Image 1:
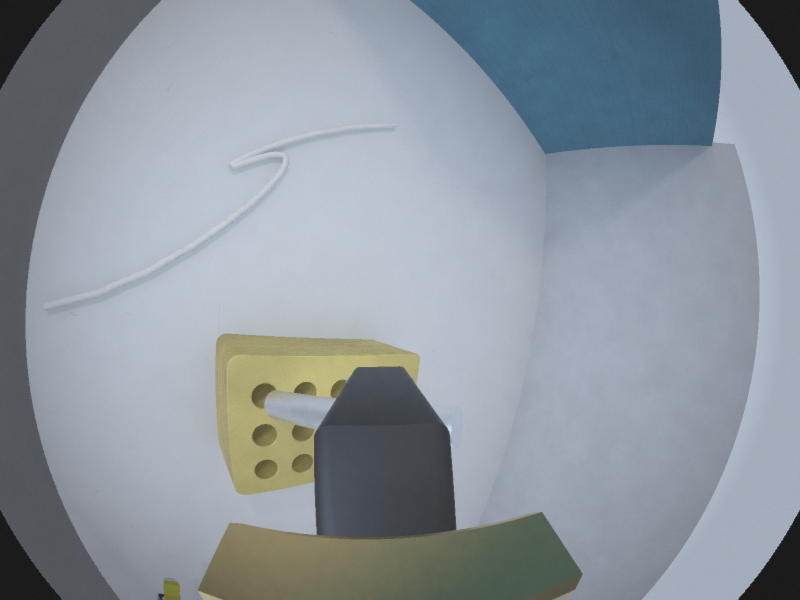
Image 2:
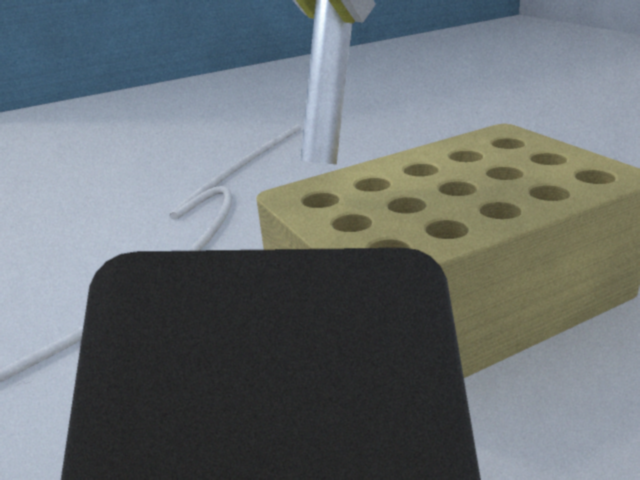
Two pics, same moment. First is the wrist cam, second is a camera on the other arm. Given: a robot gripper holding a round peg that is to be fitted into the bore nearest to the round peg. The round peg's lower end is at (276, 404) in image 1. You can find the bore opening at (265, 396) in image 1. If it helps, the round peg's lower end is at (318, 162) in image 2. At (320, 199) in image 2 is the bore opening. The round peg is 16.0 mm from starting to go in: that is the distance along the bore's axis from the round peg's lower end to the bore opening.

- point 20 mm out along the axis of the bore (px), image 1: (276, 411)
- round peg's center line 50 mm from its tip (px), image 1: (349, 418)
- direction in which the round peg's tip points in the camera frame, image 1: [-0.89, 0.12, 0.44]
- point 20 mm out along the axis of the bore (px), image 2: (317, 156)
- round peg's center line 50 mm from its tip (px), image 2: (330, 42)
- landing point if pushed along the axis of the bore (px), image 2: (321, 196)
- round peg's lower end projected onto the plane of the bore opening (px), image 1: (267, 393)
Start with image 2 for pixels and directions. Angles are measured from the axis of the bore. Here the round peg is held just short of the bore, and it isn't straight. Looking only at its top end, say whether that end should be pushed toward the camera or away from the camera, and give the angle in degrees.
Toward the camera, 21°
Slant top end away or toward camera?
toward
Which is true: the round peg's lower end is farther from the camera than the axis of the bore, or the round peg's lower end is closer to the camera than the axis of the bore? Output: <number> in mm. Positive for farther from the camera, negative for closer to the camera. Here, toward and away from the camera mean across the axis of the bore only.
2.4
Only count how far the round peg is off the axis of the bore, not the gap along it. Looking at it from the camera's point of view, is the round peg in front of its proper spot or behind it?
behind
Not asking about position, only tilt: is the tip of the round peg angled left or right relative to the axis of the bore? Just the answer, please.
left
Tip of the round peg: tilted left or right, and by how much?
Left by 11°
